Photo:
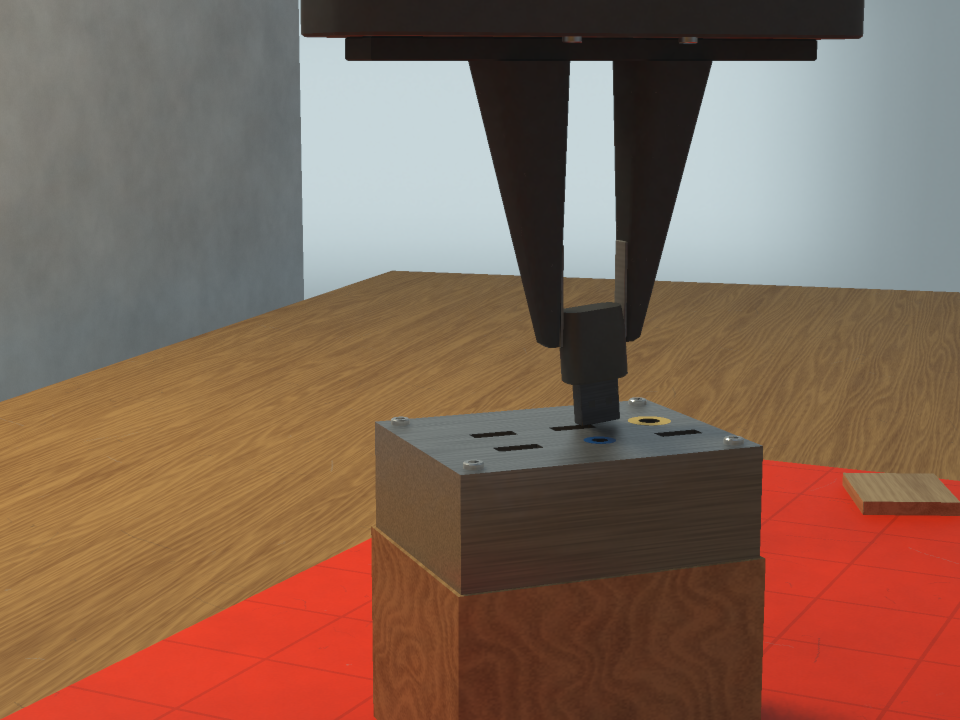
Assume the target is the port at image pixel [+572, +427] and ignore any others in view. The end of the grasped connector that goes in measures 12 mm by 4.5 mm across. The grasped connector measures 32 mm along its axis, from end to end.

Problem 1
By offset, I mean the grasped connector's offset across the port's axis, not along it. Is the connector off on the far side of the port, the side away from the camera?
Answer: Yes
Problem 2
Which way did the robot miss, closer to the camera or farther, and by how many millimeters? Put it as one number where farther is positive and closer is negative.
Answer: +6 mm
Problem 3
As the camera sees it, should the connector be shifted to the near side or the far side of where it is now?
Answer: the near side
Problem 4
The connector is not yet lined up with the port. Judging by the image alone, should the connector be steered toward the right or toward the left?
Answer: Toward the left
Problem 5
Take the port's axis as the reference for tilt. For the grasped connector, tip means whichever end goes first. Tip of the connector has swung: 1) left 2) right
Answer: 2
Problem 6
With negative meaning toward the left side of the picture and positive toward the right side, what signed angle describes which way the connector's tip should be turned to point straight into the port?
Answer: -4°
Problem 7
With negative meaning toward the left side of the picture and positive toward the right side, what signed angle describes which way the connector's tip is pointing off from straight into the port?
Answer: +4°
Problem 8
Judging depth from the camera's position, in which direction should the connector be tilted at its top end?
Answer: Away from the camera's position
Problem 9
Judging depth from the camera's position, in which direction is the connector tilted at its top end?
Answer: Toward the camera's position
